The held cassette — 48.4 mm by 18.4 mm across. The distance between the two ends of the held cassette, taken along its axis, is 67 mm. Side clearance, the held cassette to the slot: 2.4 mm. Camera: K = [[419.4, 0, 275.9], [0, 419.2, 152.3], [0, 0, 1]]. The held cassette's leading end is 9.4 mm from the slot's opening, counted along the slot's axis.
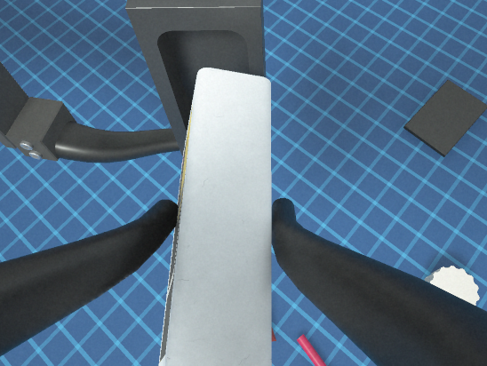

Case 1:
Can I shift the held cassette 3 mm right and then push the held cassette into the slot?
Not yet. That move goes the wrong way. Tilt the held cassette's back end 2 degrees closer to the camera, pivoting on its leading end. Turn it 16 degrees counterclockwise, as seen from its back end. Move the held cassette 3 mm left. Then push it straight in.
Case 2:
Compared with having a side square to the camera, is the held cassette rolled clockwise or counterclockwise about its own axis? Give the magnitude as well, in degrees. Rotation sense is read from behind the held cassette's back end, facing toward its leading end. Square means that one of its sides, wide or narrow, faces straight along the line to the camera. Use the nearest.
Clockwise, 7 degrees
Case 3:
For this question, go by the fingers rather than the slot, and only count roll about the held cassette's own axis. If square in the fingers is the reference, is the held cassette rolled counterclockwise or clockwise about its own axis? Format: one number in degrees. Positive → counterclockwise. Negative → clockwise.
-16
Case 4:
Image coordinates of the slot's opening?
[213, 97]
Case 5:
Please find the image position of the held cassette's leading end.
[221, 122]
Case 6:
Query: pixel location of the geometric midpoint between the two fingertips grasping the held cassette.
[225, 212]
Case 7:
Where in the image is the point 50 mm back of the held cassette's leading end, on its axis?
[209, 302]
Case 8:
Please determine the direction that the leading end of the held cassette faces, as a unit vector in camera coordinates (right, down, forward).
[-0.01, -0.87, 0.49]
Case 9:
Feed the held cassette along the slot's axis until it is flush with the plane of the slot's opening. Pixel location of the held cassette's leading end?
[223, 97]
